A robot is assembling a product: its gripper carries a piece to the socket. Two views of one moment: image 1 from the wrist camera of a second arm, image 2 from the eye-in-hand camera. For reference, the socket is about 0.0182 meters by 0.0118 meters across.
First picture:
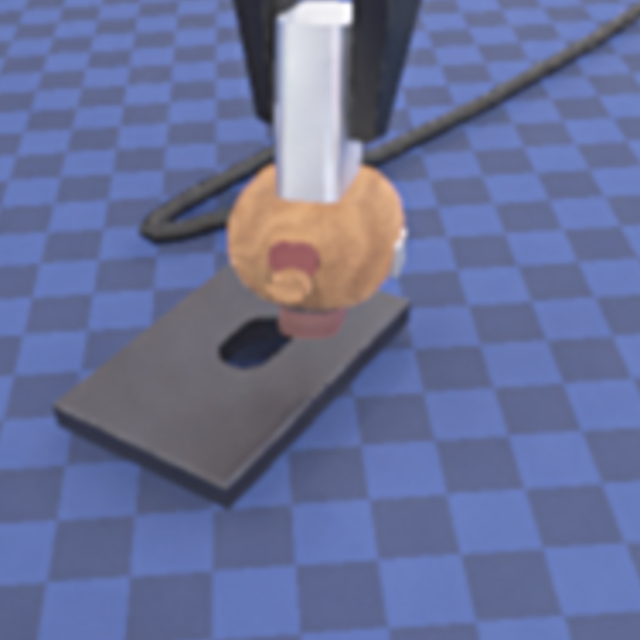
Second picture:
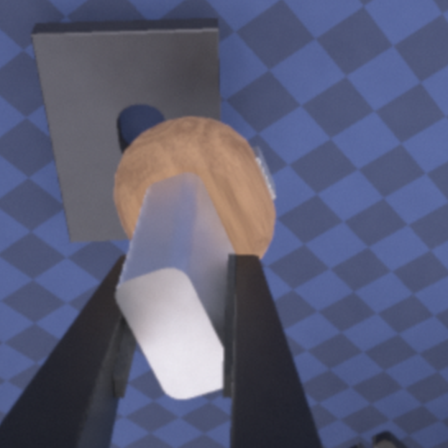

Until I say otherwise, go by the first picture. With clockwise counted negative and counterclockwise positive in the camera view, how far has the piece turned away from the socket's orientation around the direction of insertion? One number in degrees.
+21°
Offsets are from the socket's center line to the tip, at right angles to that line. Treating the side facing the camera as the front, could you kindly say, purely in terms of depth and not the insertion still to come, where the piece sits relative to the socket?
In front of it
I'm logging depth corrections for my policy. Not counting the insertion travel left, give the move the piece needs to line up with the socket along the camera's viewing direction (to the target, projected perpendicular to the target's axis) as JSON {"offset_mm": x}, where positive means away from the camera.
{"offset_mm": 8.8}
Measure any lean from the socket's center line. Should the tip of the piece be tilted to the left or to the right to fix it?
The tip should be tilted to the right.
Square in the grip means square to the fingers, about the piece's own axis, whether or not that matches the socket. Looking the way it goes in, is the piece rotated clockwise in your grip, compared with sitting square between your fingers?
No
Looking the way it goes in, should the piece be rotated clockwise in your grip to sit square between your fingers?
Yes
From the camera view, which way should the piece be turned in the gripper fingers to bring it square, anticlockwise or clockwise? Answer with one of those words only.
clockwise
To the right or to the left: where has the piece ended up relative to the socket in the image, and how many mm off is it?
To the right, 11.3 mm
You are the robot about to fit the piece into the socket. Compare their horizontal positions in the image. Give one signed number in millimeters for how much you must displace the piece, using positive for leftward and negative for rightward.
+11.3 mm
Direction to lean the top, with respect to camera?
Toward the camera.
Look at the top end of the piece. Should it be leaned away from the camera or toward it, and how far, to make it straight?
Toward the camera, 12 degrees
